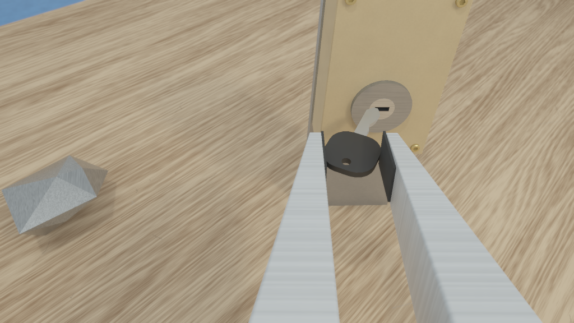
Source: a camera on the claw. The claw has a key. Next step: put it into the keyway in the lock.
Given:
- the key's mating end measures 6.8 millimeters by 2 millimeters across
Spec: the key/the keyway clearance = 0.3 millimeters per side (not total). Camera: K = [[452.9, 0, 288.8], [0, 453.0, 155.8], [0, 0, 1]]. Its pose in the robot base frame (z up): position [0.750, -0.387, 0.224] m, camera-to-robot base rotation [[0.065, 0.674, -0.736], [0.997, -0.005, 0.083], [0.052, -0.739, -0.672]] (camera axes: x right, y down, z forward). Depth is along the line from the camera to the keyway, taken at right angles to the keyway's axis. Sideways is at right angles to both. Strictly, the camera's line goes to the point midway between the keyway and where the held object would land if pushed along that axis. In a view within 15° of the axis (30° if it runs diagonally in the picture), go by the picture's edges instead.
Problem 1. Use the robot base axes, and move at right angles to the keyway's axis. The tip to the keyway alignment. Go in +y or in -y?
+y
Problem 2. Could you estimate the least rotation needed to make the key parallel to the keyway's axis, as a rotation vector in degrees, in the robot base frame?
[0, -5, 29]
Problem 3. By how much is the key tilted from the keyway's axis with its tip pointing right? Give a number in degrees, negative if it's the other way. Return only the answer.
28.2
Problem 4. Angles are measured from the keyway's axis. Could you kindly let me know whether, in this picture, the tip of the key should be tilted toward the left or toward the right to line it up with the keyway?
The tip should be tilted toward the left.
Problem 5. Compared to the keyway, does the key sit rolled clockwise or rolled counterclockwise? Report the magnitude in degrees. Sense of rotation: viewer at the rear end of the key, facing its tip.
Counterclockwise, 2.7°
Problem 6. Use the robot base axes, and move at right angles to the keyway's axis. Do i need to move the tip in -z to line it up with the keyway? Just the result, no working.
Yes
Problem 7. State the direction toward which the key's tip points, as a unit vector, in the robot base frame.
[-0.87, 0.49, 0.08]
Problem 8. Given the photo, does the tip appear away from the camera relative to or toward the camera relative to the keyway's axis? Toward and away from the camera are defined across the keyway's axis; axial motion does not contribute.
Toward
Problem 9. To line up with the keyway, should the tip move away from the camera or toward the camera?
Away
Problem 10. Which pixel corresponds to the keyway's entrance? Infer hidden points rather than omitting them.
x=381, y=109
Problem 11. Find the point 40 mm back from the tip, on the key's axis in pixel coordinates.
x=345, y=165
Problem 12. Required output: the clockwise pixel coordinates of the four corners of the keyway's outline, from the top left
x=374, y=106, x=389, y=106, x=388, y=111, x=373, y=111
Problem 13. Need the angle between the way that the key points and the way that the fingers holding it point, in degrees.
26.8°
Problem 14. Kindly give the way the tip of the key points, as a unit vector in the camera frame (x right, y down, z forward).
[0.43, -0.65, 0.63]
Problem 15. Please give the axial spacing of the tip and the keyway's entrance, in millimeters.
9 mm
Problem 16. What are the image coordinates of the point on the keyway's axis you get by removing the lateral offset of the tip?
x=385, y=120
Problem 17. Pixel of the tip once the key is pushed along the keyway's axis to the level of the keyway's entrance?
x=371, y=98
